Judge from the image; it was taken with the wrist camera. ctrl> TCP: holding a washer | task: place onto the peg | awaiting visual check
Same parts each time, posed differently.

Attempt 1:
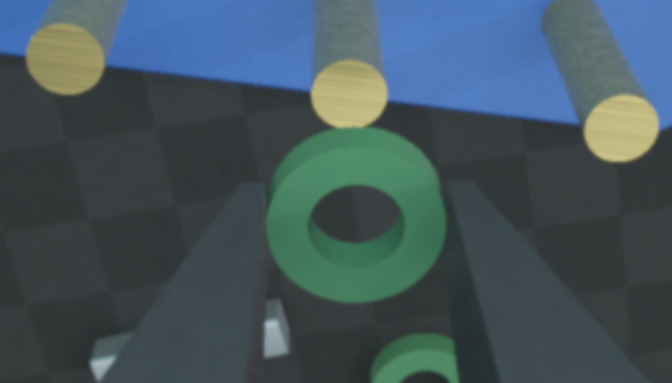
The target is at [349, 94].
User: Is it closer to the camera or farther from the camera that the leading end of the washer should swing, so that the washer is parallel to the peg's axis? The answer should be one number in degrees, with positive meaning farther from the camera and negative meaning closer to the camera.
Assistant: 0

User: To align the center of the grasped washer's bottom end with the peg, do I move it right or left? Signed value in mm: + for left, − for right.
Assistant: 0.0

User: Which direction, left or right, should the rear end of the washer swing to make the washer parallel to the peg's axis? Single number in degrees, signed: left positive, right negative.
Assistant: 0
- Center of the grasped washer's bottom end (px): [355, 202]
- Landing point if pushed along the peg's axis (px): [349, 94]
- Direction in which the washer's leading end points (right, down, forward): [-0.04, -0.43, 0.90]

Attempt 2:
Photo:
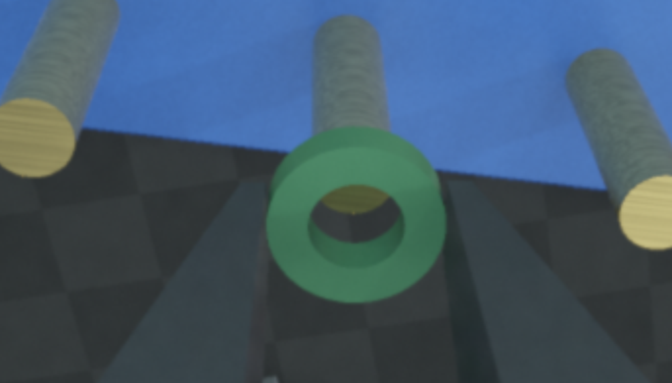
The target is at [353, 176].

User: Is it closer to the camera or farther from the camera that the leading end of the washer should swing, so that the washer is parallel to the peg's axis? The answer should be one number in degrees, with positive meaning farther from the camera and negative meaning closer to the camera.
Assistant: 0

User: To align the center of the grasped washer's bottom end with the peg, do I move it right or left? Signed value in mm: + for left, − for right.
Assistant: 0.0

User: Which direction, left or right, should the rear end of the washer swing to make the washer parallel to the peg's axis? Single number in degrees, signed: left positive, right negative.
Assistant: 0
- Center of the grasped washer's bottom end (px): [355, 202]
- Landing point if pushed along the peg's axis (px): [353, 177]
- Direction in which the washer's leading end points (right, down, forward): [-0.04, -0.43, 0.90]

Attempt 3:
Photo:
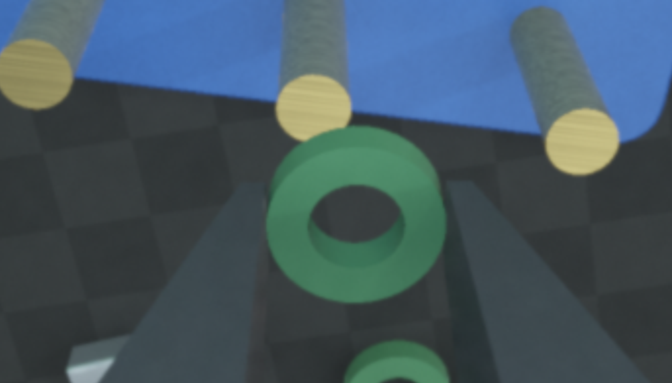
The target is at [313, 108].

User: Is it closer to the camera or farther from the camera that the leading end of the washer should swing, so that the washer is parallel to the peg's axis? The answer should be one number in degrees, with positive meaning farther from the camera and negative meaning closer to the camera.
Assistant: 0

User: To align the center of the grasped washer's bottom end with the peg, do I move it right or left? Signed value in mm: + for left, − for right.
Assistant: 4.6

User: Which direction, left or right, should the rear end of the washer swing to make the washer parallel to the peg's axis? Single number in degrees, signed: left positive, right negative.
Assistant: 0
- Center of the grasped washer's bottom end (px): [355, 202]
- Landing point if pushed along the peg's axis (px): [349, 88]
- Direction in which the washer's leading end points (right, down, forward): [-0.04, -0.43, 0.90]

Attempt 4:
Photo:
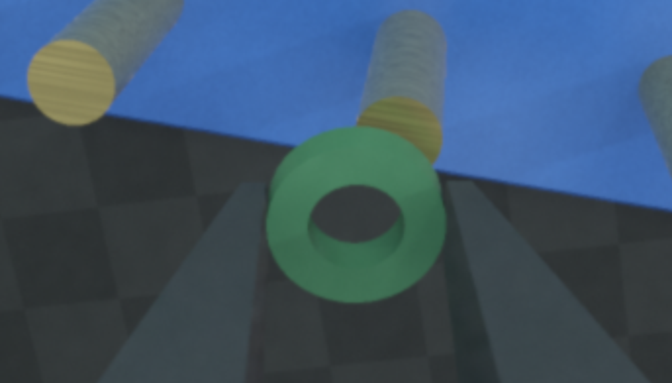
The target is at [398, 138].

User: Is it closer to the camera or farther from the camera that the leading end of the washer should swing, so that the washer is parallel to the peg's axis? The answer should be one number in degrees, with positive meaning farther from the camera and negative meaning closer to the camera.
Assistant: 6

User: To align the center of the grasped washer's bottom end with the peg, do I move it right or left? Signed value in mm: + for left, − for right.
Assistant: -3.4

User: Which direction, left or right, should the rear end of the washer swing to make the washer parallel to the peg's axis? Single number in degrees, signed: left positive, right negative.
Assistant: 7
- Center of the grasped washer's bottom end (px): [355, 202]
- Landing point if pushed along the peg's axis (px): [356, 197]
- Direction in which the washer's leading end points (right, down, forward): [-0.04, -0.43, 0.90]

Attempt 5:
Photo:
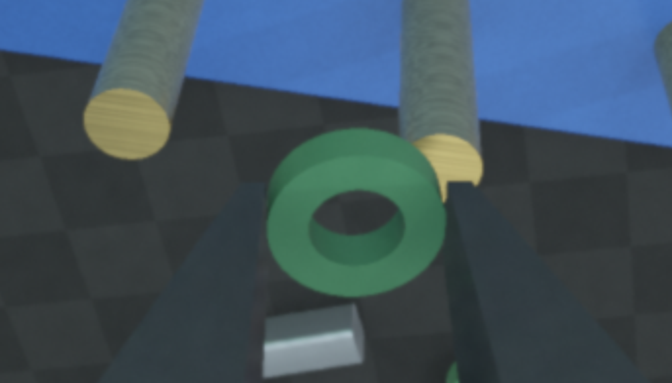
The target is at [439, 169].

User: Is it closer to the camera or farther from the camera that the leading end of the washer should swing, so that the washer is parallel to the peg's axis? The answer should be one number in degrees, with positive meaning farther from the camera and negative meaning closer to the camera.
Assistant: 0

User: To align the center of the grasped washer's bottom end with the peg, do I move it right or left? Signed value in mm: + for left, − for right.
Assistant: -9.4

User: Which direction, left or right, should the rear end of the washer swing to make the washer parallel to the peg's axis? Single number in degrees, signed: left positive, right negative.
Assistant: 6
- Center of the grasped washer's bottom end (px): [354, 198]
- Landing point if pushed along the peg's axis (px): [356, 152]
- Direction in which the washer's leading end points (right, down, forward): [-0.07, -0.55, 0.83]

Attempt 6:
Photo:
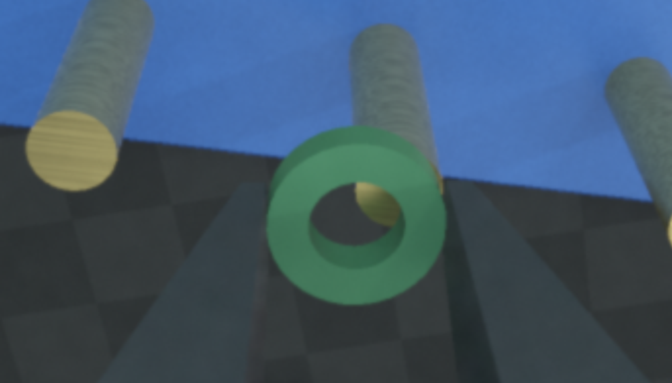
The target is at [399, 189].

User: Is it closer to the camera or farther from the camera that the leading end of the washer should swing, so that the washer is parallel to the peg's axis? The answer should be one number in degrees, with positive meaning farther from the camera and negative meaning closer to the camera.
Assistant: -3

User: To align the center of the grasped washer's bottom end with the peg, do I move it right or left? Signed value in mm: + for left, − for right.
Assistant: -5.0

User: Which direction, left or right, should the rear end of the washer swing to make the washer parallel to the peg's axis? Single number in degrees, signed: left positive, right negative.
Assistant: 2
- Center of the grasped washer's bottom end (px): [354, 204]
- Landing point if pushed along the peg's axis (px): [353, 191]
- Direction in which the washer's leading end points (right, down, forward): [-0.06, -0.38, 0.92]

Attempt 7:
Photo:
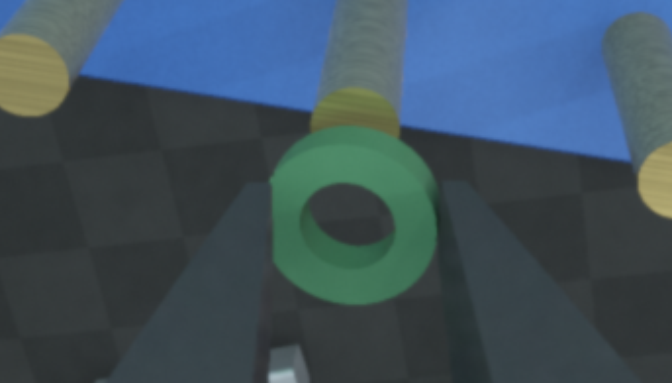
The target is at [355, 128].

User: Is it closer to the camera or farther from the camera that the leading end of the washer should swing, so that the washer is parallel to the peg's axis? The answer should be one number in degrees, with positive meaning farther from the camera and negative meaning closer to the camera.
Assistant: -2

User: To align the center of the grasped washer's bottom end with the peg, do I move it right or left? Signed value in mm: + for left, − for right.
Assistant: 1.0

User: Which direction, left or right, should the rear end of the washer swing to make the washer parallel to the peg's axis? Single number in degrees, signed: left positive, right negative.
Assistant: -6
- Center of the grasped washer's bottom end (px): [355, 204]
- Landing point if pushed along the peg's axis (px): [356, 193]
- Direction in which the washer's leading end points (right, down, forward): [0.15, -0.38, 0.91]

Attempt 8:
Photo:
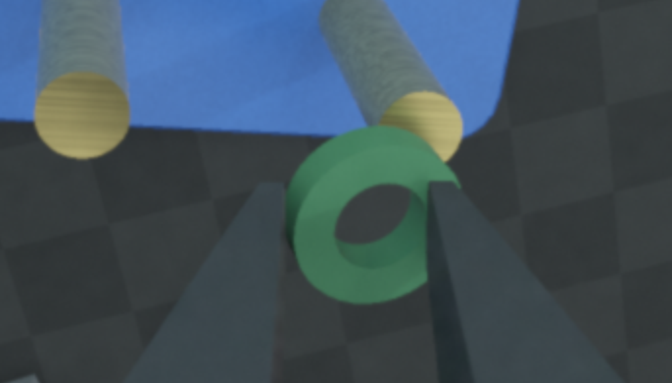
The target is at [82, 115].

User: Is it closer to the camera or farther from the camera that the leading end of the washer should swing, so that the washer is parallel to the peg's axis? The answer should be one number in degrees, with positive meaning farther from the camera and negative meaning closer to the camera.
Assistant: 3

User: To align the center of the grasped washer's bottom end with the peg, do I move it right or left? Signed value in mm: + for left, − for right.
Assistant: 26.1

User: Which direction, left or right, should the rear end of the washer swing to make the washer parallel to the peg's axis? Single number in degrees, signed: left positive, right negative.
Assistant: 6
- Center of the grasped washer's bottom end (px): [366, 203]
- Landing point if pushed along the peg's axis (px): [362, 194]
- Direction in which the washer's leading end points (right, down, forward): [-0.31, -0.40, 0.86]
